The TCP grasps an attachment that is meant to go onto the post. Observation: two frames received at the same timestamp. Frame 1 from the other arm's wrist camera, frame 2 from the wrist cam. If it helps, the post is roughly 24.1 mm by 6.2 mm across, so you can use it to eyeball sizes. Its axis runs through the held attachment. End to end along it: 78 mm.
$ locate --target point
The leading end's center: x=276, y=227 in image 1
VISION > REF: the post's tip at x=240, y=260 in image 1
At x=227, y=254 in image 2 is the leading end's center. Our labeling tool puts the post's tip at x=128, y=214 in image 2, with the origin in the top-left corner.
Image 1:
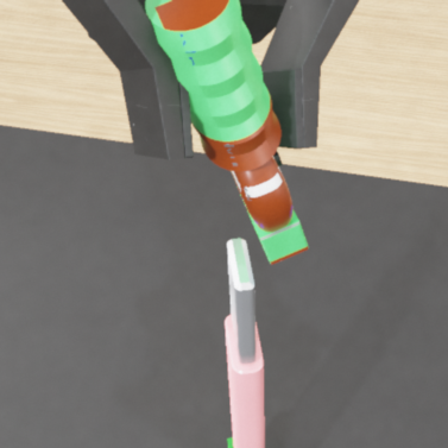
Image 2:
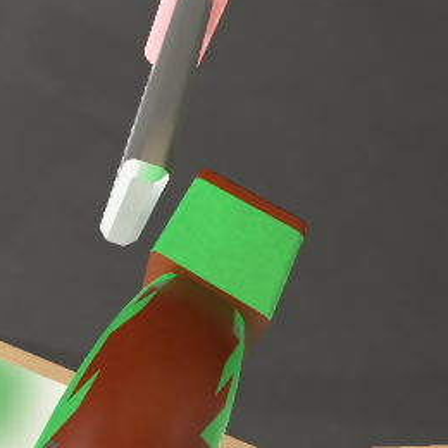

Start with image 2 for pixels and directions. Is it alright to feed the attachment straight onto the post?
No. Tilt the attachment's rear end 17° right, pivoting on its leading end. Twist it 7° clockwise, as seen from its rear end. Shift the attachment 14.0 mm left and 6.2 mm away from the camera. Then guide it straight on.
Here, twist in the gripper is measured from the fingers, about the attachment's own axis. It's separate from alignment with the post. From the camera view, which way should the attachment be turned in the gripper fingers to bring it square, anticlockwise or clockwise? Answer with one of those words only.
anticlockwise
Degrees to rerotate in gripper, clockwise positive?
-14°
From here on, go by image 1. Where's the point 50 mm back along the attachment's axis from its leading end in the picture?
x=225, y=96
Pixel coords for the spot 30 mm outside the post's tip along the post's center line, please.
x=237, y=182
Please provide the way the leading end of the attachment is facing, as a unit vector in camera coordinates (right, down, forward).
[0.24, 0.59, 0.77]
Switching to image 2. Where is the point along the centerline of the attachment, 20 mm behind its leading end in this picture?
x=146, y=417
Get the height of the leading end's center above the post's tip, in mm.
5.0 mm
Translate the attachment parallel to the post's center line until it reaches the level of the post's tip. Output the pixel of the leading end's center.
x=233, y=217
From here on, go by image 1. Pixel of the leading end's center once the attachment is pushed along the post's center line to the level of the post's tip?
x=276, y=239
